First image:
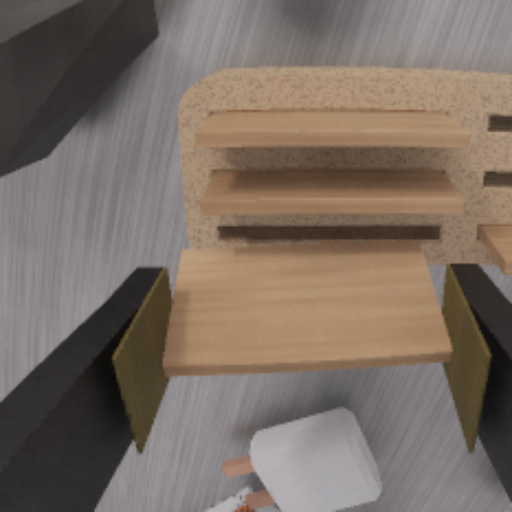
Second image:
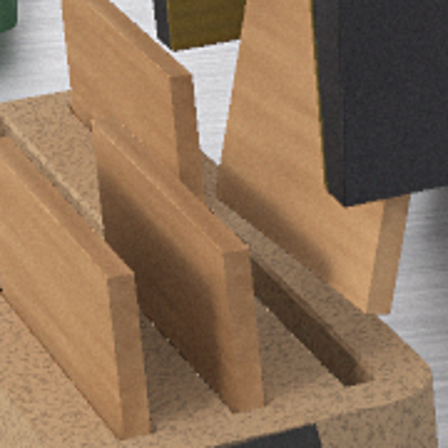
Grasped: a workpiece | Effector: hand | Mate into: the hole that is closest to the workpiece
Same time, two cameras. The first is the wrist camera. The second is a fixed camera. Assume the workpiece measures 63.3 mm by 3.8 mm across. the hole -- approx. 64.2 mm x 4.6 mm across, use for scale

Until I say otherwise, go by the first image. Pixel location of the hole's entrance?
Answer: (329, 233)
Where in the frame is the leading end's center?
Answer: (300, 249)
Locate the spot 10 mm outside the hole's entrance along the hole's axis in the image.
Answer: (330, 247)
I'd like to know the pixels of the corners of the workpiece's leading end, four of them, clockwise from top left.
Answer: (182, 249), (418, 238), (417, 249), (184, 260)
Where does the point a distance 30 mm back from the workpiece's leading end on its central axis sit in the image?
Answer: (306, 333)
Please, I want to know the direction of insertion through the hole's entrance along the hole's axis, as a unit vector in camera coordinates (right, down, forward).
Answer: [-0.03, -0.43, 0.90]
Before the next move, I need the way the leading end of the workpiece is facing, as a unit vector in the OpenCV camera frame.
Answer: [-0.08, -0.65, 0.75]
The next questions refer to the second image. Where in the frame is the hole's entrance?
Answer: (287, 306)
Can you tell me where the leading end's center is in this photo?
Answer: (297, 253)
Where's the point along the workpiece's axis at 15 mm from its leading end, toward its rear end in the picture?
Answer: (314, 154)
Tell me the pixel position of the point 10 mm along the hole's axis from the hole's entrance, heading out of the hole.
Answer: (281, 245)
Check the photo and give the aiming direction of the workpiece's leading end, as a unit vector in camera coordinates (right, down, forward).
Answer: [-0.19, 0.97, 0.14]
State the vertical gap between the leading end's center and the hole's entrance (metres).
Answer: 0.0115 m
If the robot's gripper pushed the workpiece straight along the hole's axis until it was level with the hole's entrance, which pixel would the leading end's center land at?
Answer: (304, 324)
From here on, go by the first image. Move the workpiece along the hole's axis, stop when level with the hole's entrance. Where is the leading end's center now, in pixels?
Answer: (301, 233)
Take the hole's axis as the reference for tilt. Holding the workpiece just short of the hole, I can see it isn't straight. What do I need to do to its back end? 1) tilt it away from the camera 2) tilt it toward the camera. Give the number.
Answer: 2
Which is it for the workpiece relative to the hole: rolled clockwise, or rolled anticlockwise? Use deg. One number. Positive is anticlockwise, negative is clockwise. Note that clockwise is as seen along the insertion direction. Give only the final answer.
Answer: 0.8
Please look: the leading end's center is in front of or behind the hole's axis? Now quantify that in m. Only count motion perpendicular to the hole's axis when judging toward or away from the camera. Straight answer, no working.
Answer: in front, 0.0002 m
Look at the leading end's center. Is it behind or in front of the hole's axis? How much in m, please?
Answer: in front, 0.0002 m
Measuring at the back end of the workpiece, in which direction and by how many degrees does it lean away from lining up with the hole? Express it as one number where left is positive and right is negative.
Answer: -2.8°
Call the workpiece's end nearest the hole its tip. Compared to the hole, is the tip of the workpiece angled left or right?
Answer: Left.
